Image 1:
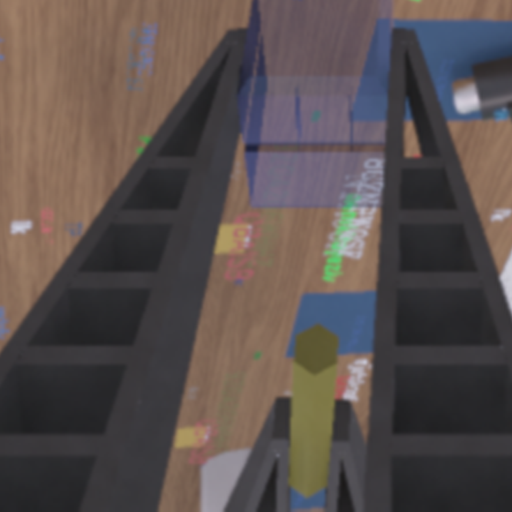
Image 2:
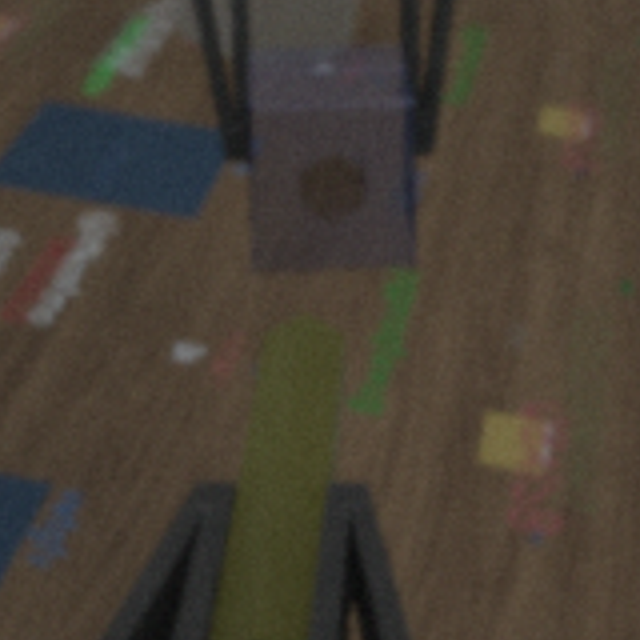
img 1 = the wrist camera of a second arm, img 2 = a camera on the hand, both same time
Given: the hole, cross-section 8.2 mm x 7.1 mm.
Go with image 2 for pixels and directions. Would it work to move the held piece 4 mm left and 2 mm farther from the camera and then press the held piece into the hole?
Not yet. That move goes the wrong way. Tilt the held piece's tail end 4.9° right and 3.2° closer to the camera, pivoting on its tip. Move the held piece 4 mm right and 2 mm farther from the camera. Then push it straight in.
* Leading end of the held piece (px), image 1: [316, 348]
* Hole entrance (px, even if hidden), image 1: [326, 144]
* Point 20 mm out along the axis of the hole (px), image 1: [332, 231]
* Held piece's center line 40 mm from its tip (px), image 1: [309, 458]
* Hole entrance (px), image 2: [332, 188]
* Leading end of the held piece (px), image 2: [305, 354]
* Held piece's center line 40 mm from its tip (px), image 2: [266, 634]
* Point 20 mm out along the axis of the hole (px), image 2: [338, 257]
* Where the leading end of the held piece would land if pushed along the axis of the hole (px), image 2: [299, 170]
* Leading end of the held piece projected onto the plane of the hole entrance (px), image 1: [299, 158]
